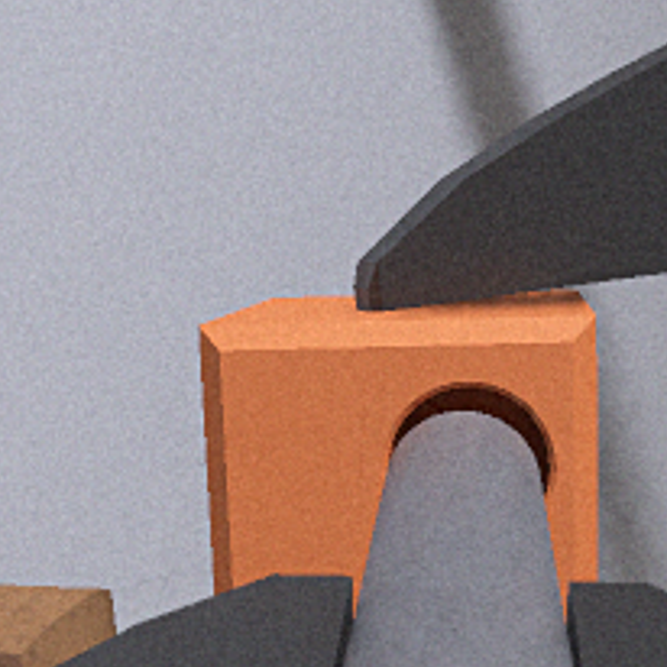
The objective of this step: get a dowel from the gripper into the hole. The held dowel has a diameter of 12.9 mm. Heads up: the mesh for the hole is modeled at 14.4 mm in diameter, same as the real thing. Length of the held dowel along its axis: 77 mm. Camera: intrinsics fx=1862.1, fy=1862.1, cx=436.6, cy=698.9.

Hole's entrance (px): (468, 469)
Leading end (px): (462, 489)
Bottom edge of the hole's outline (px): (468, 550)
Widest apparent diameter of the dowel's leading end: 156 px
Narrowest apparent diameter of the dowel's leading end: 153 px
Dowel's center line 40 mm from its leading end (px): (459, 621)
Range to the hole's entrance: 16.6 cm
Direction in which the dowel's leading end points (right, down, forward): [0.02, -0.31, 0.95]
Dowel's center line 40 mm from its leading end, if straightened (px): (444, 583)
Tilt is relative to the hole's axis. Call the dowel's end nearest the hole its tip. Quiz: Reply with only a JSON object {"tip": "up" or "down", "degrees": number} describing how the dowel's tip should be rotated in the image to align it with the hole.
{"tip": "down", "degrees": 3.4}
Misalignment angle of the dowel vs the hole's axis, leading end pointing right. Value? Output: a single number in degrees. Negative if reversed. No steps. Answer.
-1.3
